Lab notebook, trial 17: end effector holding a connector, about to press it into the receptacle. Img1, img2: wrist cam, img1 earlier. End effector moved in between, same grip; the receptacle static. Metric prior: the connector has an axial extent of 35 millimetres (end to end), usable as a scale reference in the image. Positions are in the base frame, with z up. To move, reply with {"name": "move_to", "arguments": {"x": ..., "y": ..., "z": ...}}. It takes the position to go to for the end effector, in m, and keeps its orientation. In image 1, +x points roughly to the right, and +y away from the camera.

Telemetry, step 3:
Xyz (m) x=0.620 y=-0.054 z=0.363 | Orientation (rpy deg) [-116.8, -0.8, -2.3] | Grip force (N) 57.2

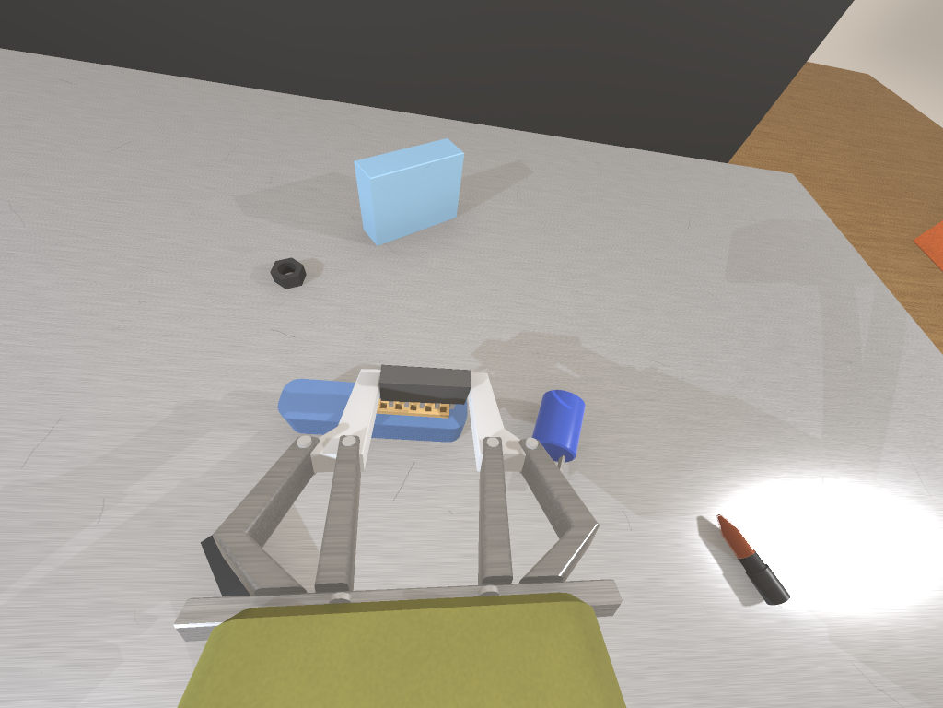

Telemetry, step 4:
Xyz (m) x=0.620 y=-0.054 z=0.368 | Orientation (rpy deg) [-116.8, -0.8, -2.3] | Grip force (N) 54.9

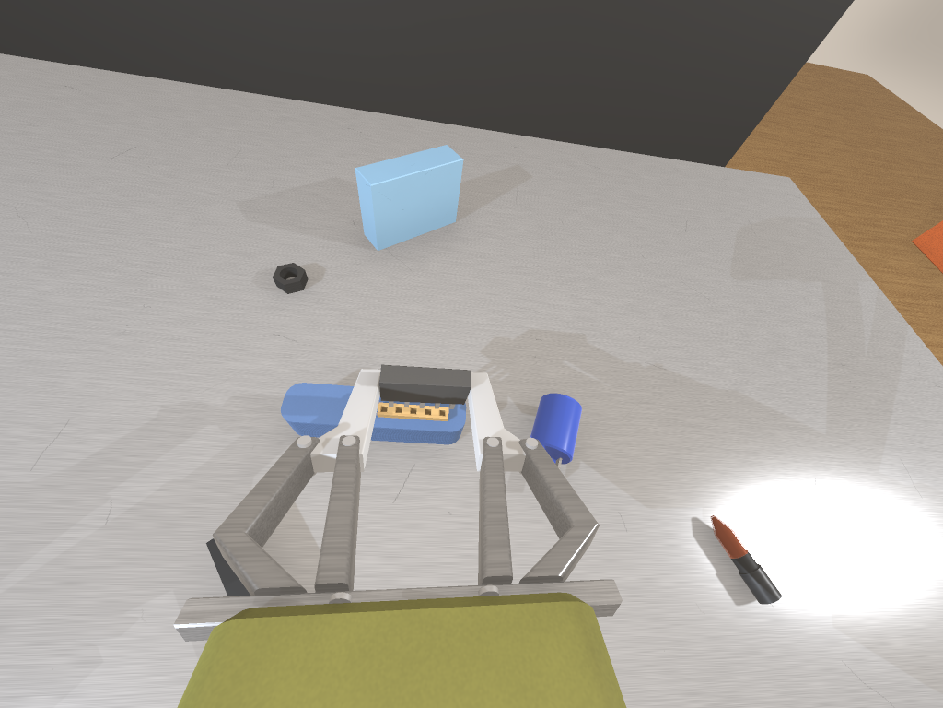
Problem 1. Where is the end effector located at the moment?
x=0.620 y=-0.054 z=0.368

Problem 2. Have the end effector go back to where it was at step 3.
{"name": "move_to", "arguments": {"x": 0.620, "y": -0.054, "z": 0.363}}
